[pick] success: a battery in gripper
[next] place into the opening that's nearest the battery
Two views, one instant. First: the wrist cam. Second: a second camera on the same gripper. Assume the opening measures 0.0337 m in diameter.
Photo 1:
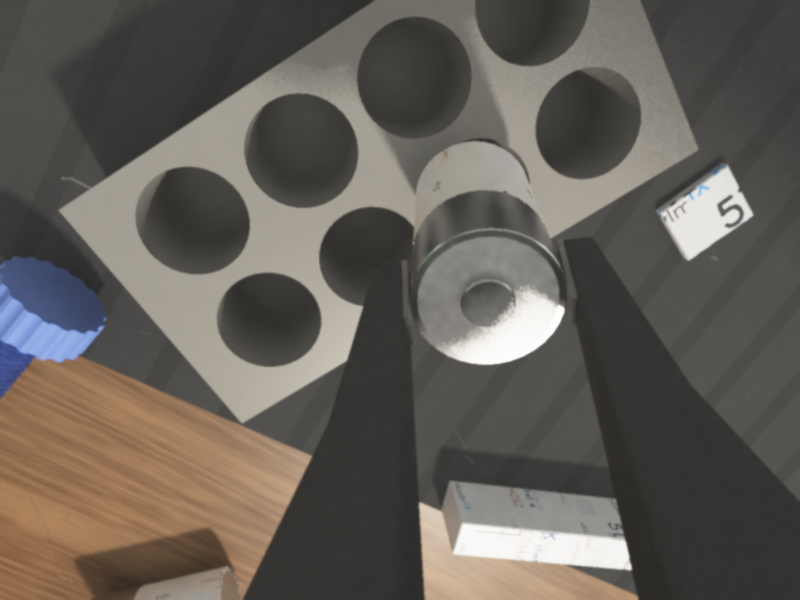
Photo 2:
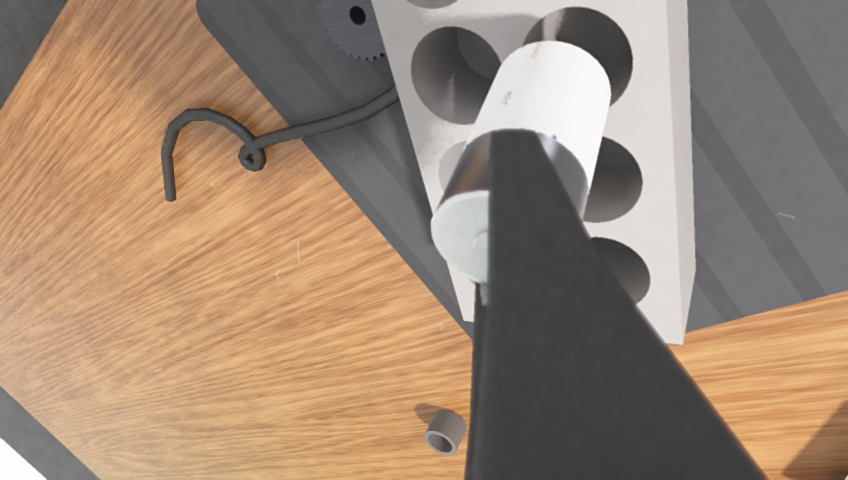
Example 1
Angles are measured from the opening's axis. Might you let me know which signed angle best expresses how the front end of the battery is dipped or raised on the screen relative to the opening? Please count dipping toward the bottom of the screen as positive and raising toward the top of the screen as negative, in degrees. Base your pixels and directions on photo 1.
-8°
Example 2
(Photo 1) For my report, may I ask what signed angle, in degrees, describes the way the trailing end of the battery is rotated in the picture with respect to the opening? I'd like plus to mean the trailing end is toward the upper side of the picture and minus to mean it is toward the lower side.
-8°
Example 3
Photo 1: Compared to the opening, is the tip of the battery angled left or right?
Right.
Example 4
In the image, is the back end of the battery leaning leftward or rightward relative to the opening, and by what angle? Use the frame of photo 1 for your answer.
Leftward, 9°
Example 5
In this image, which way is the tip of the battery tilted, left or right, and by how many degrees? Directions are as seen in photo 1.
Right, 9 degrees
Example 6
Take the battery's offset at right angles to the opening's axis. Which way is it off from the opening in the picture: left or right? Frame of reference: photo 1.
Left
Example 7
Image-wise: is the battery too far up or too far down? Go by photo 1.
Too far up
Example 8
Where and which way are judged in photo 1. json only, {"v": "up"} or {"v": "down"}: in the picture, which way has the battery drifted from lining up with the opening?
{"v": "up"}
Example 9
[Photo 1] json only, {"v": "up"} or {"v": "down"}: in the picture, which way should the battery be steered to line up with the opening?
{"v": "down"}
